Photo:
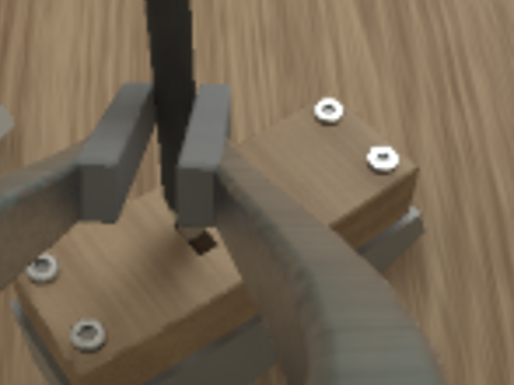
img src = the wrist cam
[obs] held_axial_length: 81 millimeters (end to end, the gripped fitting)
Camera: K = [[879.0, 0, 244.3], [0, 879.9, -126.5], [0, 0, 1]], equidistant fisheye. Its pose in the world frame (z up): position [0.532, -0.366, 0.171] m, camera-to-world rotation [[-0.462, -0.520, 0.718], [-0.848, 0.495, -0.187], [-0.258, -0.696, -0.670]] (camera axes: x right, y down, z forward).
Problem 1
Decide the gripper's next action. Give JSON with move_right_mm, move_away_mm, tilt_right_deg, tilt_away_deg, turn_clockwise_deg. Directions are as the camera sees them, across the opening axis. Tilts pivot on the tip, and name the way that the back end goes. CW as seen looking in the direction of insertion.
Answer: {"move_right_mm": 1.7, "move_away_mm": -0.4, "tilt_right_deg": 0, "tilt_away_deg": 0, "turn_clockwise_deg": -9}
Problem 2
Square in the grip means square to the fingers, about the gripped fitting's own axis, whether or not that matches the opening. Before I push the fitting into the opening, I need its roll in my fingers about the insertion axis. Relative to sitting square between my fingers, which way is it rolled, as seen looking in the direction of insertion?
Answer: Counterclockwise
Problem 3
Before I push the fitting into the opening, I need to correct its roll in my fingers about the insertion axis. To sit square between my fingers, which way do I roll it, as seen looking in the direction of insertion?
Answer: Clockwise
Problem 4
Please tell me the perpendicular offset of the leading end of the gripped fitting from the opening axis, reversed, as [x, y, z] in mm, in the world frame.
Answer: [-1.0, -1.4, -0.4]
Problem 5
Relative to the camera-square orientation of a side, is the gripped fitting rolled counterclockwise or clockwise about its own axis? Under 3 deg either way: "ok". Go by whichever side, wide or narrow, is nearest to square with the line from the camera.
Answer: counterclockwise
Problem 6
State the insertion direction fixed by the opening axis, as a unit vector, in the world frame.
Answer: [-0.05, 0.32, -0.95]
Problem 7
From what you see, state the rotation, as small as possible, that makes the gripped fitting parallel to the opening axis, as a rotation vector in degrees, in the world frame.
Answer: [0, 0, 0]
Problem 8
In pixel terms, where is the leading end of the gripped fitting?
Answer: [186, 232]
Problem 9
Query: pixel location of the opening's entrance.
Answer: [195, 234]
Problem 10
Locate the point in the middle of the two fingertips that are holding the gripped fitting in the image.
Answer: [176, 107]
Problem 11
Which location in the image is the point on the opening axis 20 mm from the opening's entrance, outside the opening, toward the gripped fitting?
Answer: [191, 170]
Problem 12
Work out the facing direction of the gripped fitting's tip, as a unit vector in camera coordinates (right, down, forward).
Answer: [0.00, 0.84, 0.54]
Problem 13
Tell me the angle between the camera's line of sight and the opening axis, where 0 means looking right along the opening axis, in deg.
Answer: 34.2 deg
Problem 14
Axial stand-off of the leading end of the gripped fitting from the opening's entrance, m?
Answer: 0.0002 m
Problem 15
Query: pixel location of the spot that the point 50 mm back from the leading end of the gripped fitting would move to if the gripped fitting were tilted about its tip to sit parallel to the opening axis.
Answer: [171, 43]
